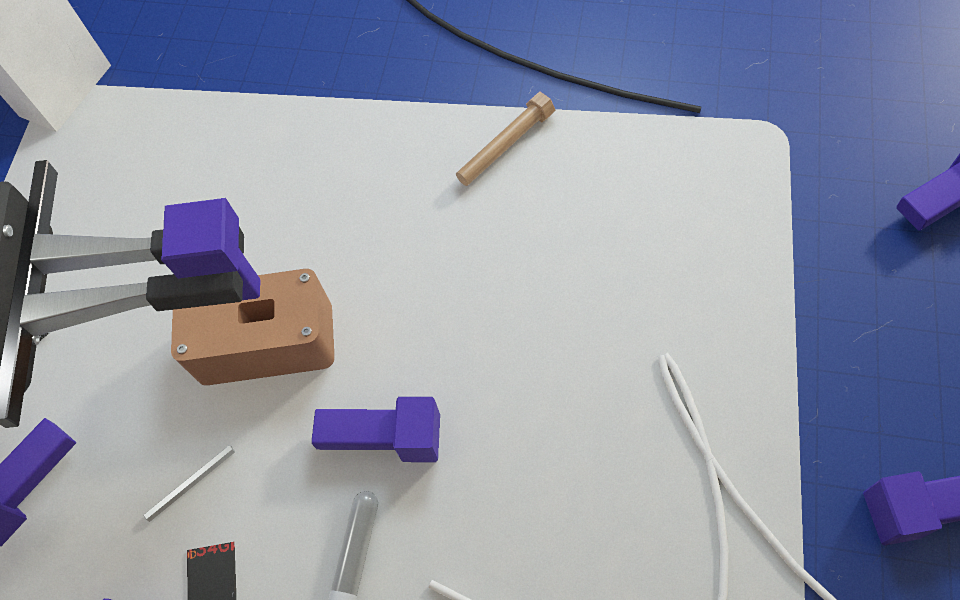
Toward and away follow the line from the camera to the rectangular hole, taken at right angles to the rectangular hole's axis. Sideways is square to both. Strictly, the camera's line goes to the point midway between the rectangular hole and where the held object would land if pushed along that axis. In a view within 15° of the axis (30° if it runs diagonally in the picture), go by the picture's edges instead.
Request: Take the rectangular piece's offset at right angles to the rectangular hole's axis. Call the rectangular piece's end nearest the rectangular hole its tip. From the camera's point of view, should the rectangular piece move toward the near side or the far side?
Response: Toward the far side.

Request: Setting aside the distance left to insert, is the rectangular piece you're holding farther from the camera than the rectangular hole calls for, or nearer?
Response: Nearer

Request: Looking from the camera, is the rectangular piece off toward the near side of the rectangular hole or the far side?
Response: Near side
